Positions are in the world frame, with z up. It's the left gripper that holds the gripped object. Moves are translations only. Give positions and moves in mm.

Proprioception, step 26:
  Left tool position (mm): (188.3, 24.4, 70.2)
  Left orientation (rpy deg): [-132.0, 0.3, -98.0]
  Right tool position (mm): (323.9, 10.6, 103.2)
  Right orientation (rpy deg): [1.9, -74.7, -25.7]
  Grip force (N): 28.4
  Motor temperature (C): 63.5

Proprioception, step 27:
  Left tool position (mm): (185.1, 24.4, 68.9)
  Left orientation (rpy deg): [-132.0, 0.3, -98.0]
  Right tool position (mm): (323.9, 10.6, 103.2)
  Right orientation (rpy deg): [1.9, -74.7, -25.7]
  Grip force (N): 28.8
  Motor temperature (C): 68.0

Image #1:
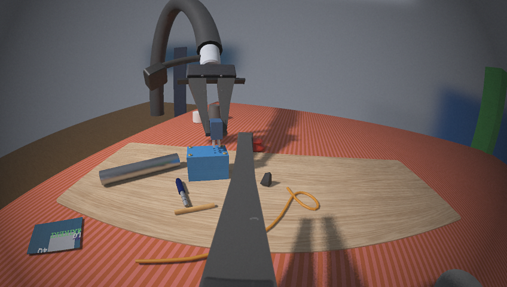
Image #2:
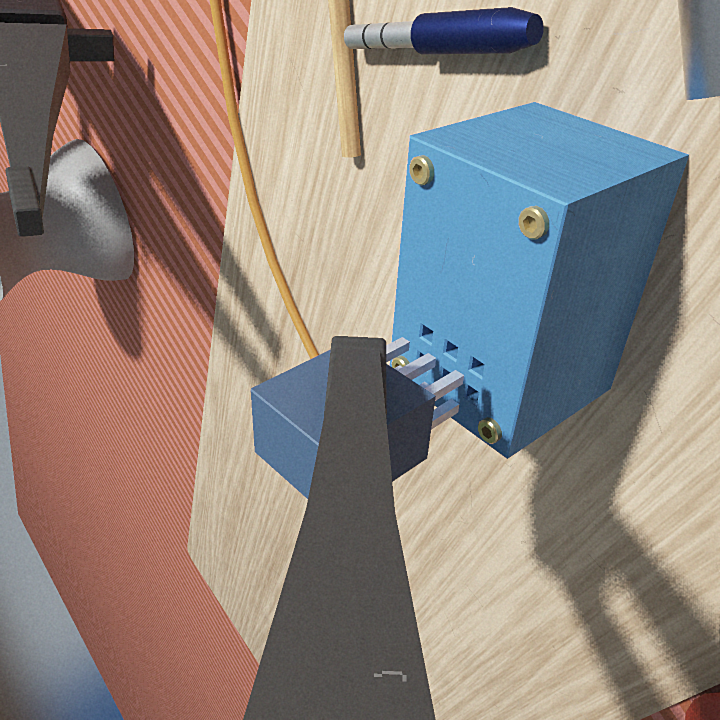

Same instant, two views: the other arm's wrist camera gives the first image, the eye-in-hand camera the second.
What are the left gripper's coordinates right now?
(185.1, 24.4, 68.9)

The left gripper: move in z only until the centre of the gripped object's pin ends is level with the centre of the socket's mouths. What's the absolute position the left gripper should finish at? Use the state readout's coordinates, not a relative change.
(185.1, 24.4, 60.6)

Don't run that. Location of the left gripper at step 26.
(188.3, 24.4, 70.2)
